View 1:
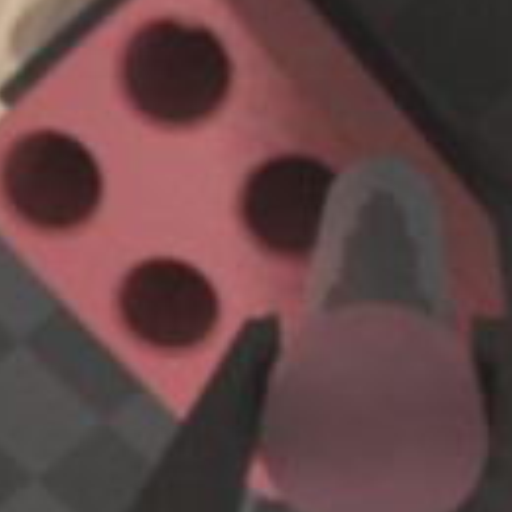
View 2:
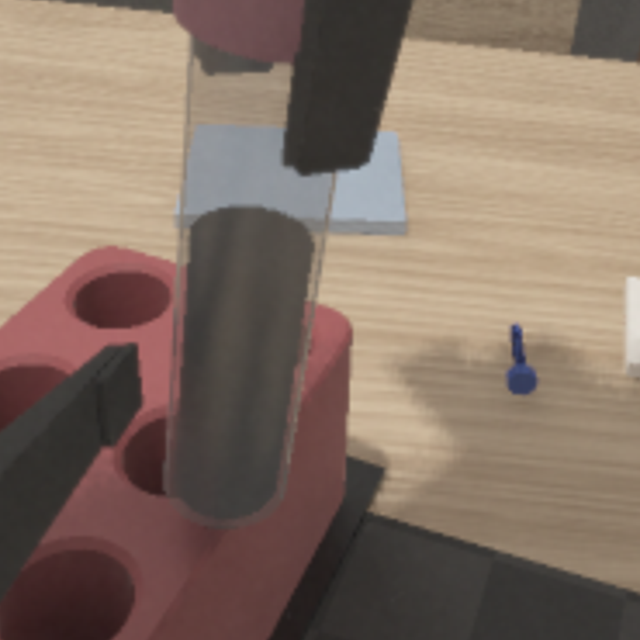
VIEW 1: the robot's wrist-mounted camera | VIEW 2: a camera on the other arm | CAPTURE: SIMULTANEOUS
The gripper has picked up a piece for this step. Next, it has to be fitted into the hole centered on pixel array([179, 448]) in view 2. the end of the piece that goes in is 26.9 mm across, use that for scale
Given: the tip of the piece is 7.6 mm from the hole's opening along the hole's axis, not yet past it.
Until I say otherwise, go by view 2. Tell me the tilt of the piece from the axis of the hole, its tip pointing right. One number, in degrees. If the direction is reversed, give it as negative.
-6.8
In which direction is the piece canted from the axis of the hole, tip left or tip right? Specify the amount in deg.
left, 6.8°
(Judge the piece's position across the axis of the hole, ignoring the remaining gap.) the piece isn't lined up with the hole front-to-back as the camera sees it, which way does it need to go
back, away from the camera
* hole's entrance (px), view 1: (294, 208)
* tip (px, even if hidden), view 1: (381, 209)
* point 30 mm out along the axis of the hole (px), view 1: (280, 258)
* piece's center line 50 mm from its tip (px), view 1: (378, 276)
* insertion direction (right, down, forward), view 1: [0.03, -0.41, 0.91]
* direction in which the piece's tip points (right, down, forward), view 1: [0.00, -0.31, 0.95]
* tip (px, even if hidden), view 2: (225, 484)
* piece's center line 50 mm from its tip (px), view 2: (244, 311)
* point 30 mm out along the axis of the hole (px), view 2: (169, 357)
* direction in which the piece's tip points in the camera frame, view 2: [-0.20, 0.79, 0.57]
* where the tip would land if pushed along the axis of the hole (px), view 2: (227, 506)
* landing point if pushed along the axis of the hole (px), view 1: (382, 197)
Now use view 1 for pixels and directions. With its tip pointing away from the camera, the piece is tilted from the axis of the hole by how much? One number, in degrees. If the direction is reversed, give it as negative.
6.8
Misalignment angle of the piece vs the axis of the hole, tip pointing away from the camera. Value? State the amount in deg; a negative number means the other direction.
6.8
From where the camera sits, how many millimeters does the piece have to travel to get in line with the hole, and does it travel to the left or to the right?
21 mm, to the left
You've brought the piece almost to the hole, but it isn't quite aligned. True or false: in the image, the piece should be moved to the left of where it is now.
True
